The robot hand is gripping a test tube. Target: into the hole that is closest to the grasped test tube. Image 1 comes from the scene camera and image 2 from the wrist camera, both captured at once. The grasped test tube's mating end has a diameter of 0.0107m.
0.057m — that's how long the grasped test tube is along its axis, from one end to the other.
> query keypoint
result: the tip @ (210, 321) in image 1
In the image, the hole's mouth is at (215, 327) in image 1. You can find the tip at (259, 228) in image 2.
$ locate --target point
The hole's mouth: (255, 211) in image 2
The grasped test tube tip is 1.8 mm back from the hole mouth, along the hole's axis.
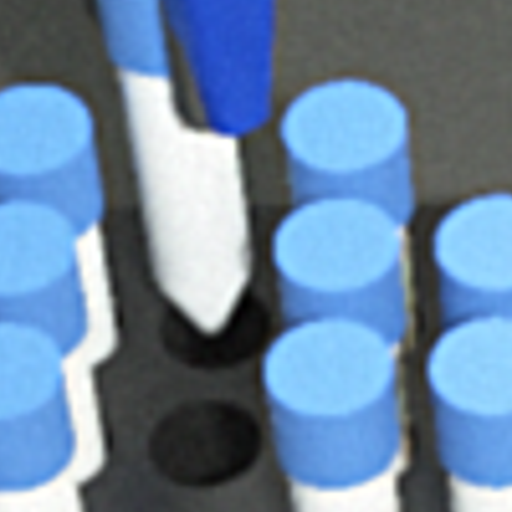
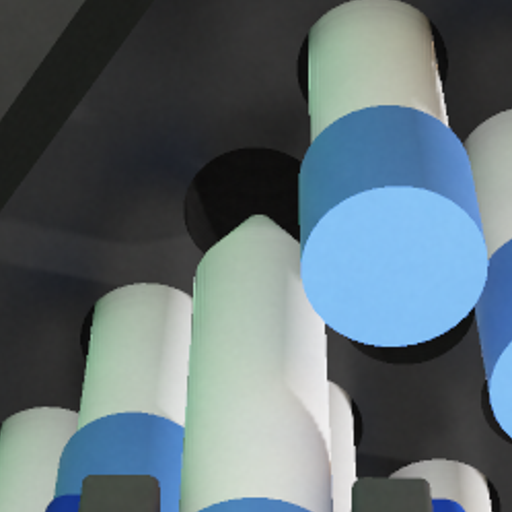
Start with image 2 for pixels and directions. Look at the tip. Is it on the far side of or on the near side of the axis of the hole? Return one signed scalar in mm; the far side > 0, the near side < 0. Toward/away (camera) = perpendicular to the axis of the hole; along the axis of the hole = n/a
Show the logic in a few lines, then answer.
Image 2: tip at (259, 228), hole at (255, 211)
Image 1: tip at (210, 321), hole at (215, 327)
Let g be the gap along the axis, d the offset away from image 2's camera, and s the offset to the right in image 2
s ≈ 0.4 mm
In image 2 it looks 1.4 mm out along the axis: 0.49 g + 0.87 d = 1.4
In image 1 it looks 0.7 mm out along the axis: 0.66 g - 0.32 d - 0.68 s = 0.7
Solving: g = 1.8 mm, d = 0.6 mm
=> 0.6
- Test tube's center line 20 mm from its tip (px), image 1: (192, 199)
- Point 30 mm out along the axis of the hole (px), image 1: (188, 141)
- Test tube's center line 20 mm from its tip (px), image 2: (257, 358)
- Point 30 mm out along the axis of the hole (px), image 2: (252, 412)
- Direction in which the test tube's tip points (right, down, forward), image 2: [0.03, -0.55, 0.83]
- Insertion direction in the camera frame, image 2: [0.03, -0.55, 0.84]
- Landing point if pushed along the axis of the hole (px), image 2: (259, 218)
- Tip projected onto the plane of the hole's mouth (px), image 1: (212, 331)
